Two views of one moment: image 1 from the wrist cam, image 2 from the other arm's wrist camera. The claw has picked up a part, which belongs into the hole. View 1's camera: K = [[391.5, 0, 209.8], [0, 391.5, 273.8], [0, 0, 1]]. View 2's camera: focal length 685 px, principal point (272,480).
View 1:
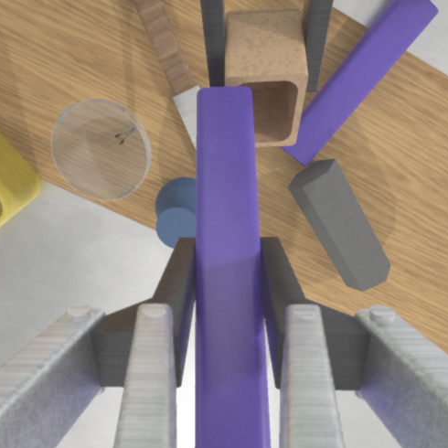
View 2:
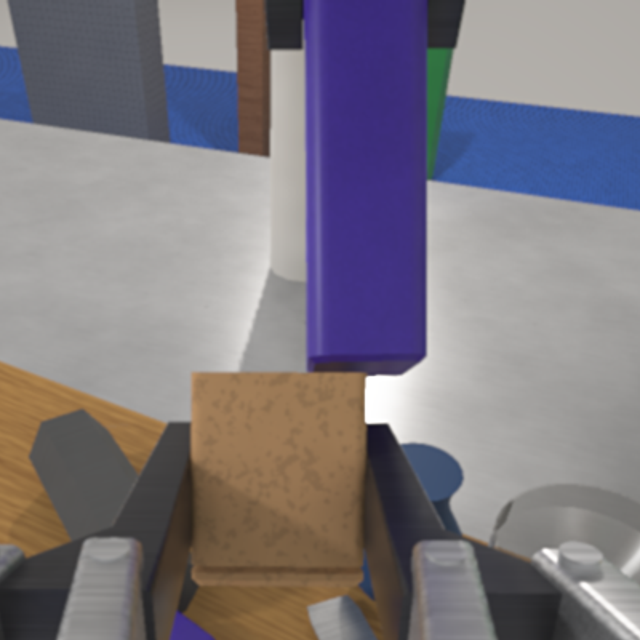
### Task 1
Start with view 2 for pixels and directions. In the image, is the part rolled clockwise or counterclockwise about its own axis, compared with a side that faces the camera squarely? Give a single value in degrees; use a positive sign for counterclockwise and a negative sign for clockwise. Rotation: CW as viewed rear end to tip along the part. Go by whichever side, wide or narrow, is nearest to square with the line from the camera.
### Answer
5
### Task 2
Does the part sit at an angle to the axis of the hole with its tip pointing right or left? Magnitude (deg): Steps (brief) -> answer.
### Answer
Tip at (361,370)
50 mm back along its center line: (360,76)
If it were straight, that would be at (367,70)
The difference has a component of 5.7 px left
At about 5.93 px/mm, that's 5.7 / 5.93 = 1.0 mm
Its rear end leans asin(1.0 / 50) = 1° that way, so its tip points right
Answer: Right, 1 degree
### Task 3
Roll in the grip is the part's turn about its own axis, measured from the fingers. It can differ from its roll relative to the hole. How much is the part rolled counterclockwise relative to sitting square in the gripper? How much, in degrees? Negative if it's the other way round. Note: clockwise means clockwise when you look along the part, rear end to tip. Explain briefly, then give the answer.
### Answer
Across its tip, its midline runs from (313,370) to (410,369)
Square in the fingers, that would run from (313,370) to (410,369)
So it's rolled about 0°
Answer: 0
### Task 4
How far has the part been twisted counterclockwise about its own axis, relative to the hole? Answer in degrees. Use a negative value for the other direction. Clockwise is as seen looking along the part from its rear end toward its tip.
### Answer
-2
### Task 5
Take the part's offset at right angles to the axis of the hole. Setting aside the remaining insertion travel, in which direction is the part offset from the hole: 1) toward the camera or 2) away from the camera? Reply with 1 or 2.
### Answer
1
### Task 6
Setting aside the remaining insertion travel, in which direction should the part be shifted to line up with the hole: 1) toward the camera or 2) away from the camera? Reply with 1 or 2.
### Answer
2
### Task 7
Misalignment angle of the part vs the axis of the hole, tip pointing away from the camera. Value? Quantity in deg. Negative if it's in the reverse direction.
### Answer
-2
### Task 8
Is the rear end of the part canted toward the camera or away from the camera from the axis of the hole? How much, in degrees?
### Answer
Away, 2 degrees
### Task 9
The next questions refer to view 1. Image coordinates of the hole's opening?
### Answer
(263,114)
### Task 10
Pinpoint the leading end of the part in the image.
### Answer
(224,112)
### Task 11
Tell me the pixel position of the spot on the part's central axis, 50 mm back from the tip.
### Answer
(227,237)
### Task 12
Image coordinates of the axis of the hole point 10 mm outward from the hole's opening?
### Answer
(264,136)
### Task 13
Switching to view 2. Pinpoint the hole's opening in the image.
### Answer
(278,379)
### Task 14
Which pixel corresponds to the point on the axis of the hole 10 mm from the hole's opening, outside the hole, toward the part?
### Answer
(279,322)
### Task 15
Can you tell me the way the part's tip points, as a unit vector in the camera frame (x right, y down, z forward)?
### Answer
[0.01, 1.00, 0.05]
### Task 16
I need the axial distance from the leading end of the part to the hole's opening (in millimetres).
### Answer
1.4 mm
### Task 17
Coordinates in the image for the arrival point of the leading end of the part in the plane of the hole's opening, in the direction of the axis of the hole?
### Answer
(361,378)
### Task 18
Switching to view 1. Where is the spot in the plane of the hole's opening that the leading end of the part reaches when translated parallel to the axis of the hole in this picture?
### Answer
(224,109)
